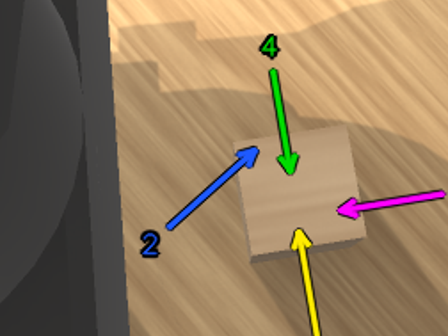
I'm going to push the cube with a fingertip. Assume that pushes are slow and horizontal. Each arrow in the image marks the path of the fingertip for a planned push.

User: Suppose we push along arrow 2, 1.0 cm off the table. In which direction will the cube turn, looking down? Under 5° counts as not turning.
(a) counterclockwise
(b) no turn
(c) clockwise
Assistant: c
